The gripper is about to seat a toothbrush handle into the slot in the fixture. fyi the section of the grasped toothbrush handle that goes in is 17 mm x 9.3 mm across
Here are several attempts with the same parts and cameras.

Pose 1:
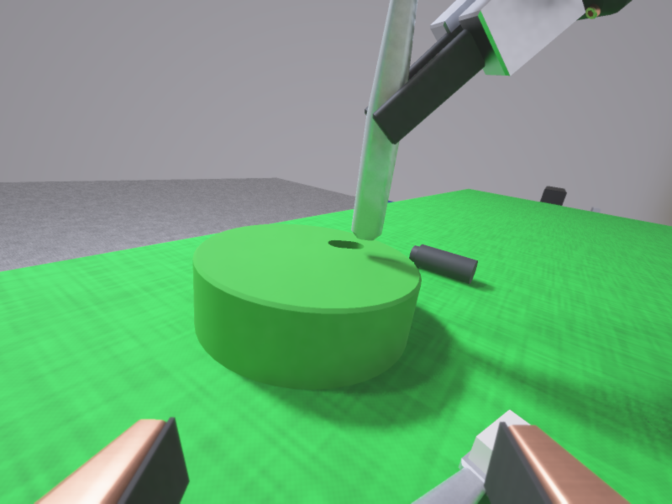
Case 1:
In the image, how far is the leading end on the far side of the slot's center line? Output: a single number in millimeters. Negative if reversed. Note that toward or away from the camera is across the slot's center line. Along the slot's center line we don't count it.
-12.4

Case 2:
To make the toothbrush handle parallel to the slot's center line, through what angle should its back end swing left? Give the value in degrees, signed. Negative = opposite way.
-1

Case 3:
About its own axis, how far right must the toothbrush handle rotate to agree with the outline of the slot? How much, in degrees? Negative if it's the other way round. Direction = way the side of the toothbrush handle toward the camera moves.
13

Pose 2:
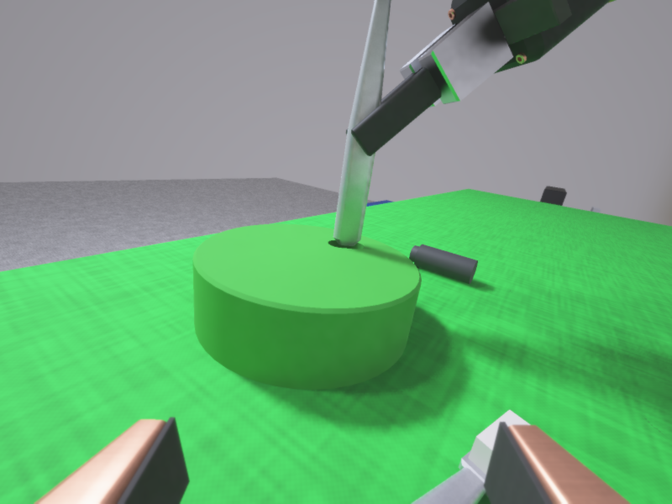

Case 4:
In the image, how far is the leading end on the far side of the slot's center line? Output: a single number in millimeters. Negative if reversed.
0.0

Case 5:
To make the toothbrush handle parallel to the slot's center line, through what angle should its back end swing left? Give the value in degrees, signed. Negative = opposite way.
0

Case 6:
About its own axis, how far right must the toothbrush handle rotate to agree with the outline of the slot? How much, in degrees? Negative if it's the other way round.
0

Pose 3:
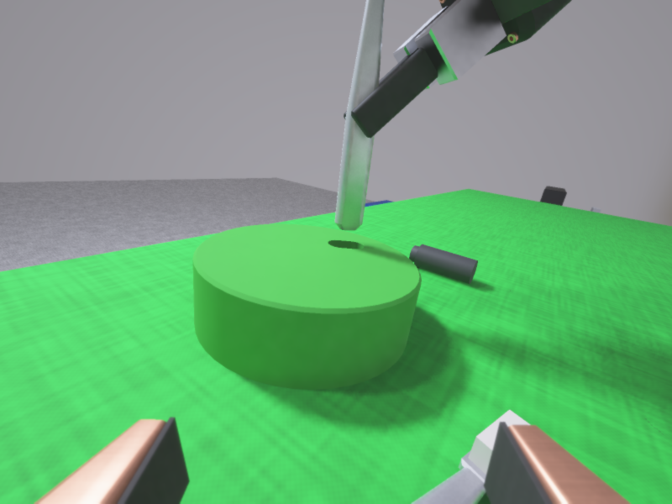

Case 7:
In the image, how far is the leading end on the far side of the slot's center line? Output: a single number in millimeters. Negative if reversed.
2.2

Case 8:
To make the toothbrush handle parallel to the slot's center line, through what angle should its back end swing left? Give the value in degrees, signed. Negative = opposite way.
-2

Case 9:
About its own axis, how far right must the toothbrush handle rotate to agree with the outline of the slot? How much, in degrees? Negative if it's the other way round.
-4

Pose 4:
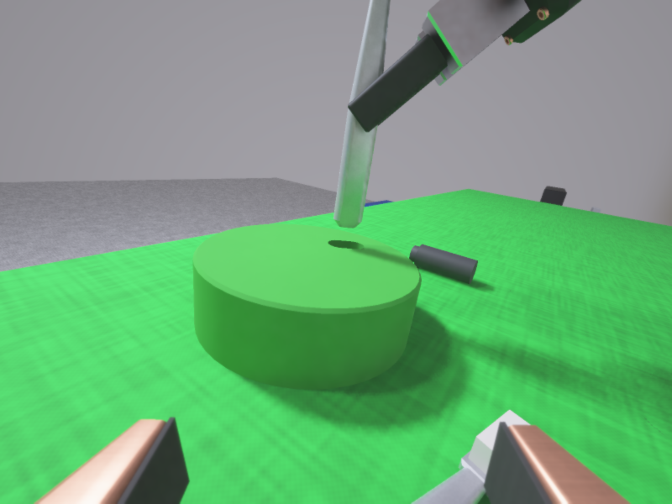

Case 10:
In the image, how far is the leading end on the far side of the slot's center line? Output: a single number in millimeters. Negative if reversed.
-1.5

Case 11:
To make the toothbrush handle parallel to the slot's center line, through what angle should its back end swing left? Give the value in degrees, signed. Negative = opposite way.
0

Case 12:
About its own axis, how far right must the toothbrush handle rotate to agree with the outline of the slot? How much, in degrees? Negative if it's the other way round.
0

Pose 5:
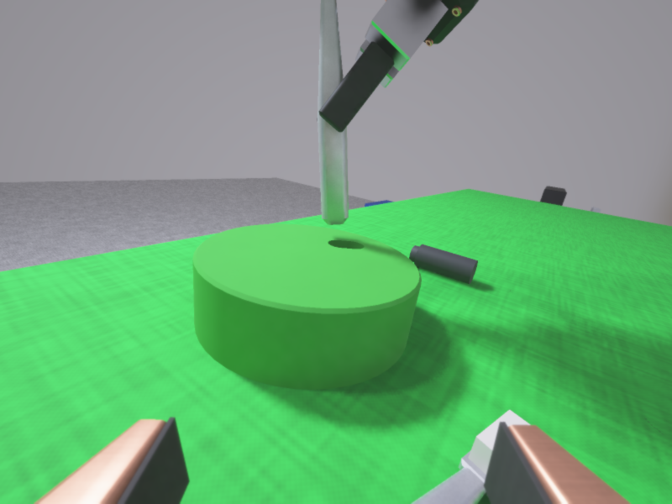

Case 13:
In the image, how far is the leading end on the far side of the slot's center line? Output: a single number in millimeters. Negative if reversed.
11.3

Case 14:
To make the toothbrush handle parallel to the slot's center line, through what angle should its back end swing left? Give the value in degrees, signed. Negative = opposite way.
-9

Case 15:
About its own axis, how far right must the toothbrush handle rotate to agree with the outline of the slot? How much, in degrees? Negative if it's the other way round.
1

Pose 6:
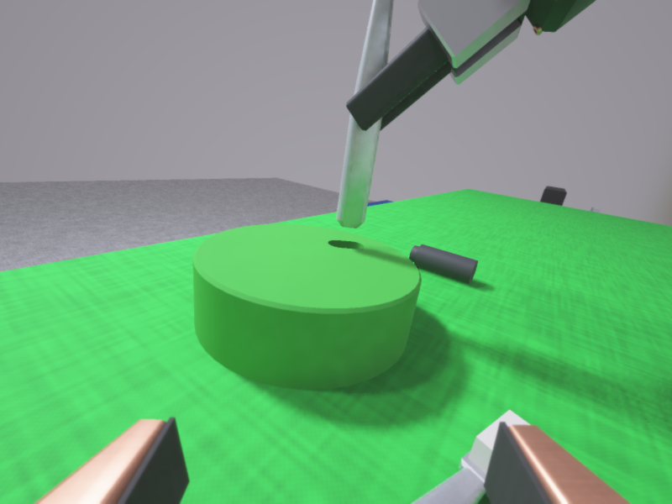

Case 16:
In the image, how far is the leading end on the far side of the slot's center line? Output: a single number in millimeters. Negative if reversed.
-2.6

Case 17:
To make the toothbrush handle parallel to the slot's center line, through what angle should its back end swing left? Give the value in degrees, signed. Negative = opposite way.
0

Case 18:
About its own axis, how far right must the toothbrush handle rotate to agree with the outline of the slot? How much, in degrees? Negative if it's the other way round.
0
